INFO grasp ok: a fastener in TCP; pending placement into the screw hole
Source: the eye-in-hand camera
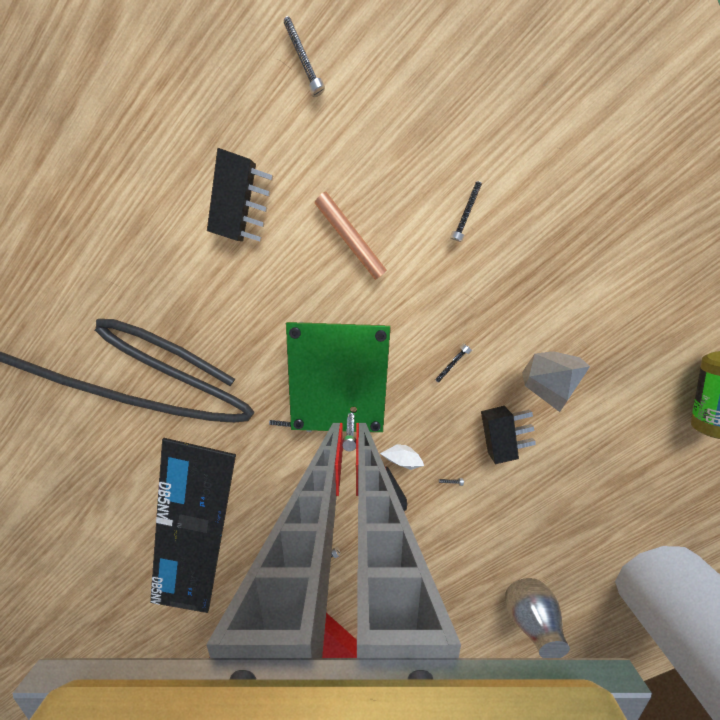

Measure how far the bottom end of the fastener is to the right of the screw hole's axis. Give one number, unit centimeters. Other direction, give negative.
-0.13

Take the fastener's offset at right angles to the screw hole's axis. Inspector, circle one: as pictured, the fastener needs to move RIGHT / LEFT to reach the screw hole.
Right

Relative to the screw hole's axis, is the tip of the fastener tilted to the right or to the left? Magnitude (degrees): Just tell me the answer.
0 degrees

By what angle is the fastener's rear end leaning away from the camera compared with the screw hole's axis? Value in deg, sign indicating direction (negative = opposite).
0

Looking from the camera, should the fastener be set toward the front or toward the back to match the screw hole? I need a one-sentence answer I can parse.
It should be set toward the back.

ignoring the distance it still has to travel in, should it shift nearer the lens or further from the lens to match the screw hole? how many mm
further from the lens, 2.4 mm
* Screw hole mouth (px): [353, 410]
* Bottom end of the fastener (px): [351, 415]
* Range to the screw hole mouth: 19.3 cm
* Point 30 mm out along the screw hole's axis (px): [352, 437]
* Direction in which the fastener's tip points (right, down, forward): [0.00, -0.34, 0.94]
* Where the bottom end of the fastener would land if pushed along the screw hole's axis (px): [351, 407]
